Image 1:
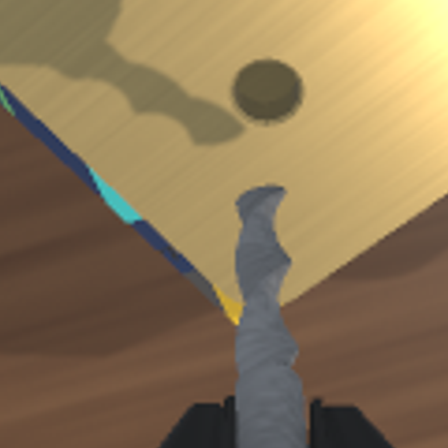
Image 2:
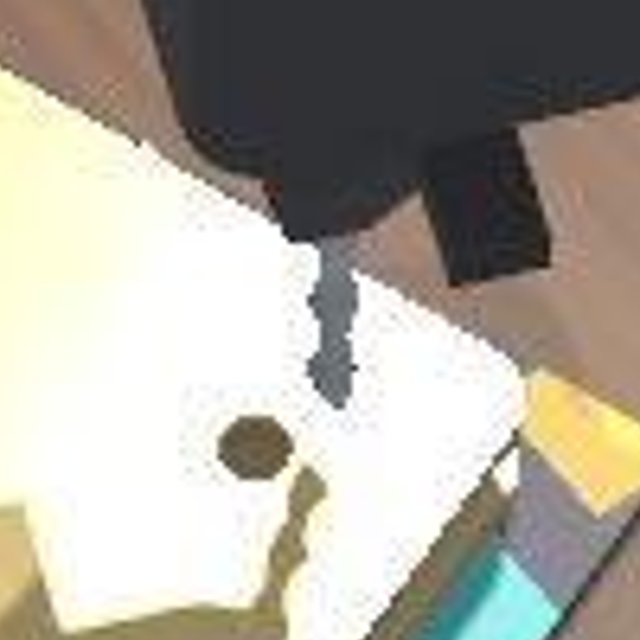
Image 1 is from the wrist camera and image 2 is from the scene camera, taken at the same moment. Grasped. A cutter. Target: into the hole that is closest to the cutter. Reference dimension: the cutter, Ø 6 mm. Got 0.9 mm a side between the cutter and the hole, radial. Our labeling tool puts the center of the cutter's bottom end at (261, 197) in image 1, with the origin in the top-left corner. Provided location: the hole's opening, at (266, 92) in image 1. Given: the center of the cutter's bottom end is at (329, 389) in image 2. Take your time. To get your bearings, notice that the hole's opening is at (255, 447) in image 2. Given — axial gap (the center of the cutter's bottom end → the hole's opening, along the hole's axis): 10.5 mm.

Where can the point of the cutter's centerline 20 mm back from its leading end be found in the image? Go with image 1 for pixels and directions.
(265, 296)
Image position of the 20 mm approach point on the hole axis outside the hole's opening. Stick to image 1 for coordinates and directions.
(272, 177)
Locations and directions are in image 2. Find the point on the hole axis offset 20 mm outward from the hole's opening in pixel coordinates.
(258, 357)
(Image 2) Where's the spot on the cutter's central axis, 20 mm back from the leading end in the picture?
(330, 298)
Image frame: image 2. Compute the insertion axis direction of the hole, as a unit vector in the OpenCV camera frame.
[0.00, 0.38, 0.92]
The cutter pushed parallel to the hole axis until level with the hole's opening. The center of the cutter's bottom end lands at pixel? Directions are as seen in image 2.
(326, 436)
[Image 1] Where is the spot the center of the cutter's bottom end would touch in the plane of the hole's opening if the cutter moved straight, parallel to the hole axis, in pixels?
(258, 152)
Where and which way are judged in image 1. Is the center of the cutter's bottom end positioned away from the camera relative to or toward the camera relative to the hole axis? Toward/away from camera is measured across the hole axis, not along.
Away
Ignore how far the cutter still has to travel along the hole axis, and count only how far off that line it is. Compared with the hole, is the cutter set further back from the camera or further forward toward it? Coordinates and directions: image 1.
Further back
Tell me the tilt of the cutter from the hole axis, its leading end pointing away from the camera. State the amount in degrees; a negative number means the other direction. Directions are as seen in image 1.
1
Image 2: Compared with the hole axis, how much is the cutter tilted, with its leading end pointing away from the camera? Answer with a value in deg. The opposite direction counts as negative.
1
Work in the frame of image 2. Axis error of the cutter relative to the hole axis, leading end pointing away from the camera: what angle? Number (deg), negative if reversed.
1
